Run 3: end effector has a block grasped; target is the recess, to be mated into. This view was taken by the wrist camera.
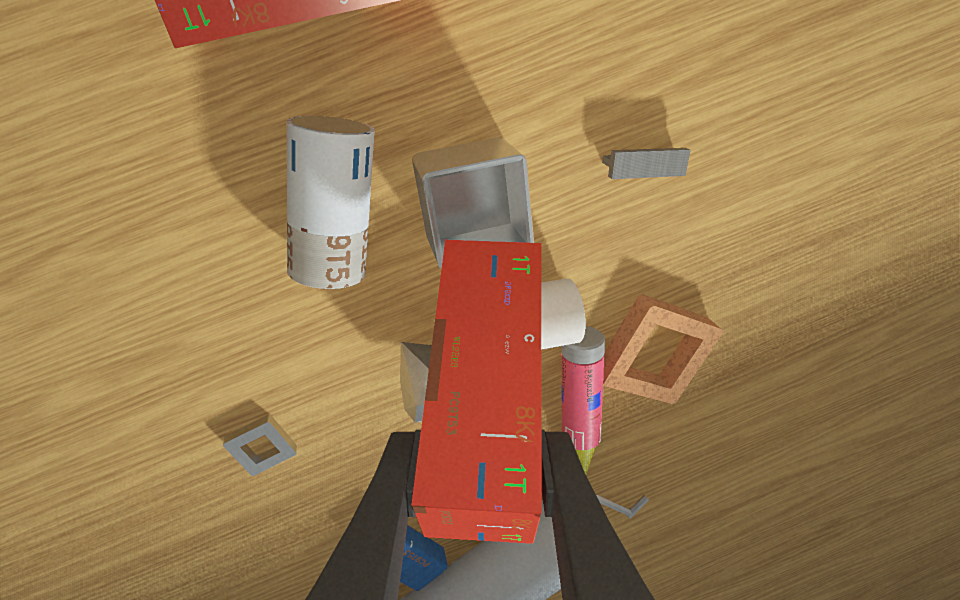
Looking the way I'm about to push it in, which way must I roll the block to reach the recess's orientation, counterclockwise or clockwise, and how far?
Counterclockwise, 4°.
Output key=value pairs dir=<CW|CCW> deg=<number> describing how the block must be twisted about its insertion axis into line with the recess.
dir=CCW deg=4
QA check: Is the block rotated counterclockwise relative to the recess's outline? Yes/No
No
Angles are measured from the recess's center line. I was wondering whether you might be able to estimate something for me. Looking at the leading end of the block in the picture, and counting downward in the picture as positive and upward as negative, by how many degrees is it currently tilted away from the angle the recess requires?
-26°
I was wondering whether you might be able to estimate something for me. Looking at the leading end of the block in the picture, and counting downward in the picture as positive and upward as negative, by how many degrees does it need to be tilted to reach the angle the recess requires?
+26°
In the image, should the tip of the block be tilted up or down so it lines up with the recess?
down
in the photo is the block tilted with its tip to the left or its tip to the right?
right
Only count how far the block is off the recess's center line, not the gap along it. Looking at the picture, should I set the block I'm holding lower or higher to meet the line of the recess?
higher
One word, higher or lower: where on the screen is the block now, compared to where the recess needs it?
lower
